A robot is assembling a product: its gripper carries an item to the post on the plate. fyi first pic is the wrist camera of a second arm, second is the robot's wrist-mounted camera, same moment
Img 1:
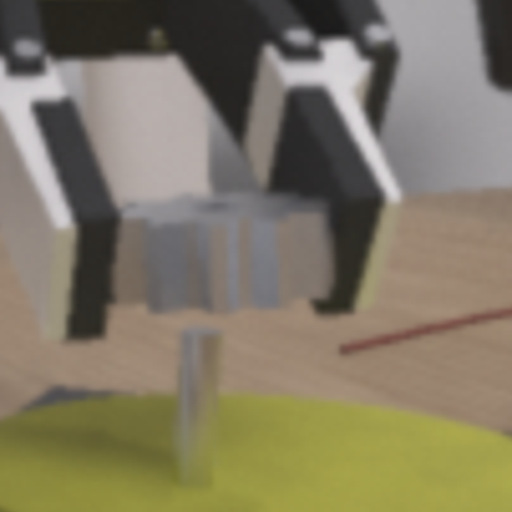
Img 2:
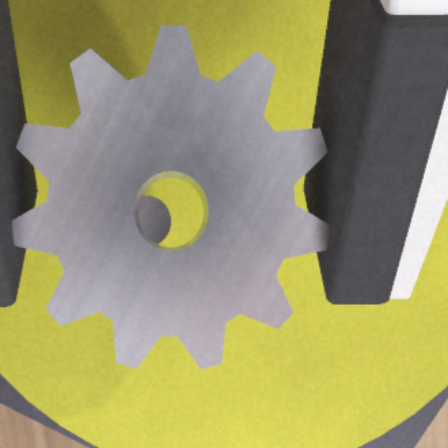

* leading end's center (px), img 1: [218, 292]
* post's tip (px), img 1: [201, 331]
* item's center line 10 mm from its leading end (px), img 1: [216, 231]
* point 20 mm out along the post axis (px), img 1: [209, 209]
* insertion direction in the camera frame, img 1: [-0.06, 0.95, 0.29]
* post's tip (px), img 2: [146, 221]
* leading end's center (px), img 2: [171, 213]
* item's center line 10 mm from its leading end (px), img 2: [171, 212]
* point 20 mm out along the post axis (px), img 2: [158, 222]
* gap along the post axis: 6.3 mm
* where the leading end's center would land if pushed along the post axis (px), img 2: [166, 213]
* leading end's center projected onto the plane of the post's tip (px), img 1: [215, 330]

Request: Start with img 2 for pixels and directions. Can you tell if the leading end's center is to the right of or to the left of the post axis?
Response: right

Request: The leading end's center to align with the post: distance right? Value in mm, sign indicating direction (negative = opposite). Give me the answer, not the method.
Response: -2.8

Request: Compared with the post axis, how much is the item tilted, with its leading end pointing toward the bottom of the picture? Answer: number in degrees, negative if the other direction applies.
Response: 0.4

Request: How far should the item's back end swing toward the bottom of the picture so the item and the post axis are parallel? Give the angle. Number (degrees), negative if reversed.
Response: 0.4

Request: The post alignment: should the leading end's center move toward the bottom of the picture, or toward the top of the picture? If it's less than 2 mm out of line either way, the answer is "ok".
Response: ok

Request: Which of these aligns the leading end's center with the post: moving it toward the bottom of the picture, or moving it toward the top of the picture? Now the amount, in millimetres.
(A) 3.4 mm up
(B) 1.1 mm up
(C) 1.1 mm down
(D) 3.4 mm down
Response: C

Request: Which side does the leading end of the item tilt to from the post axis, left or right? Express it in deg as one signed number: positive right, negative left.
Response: 5.5

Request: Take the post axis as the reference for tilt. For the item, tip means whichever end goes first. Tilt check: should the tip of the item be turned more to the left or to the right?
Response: left
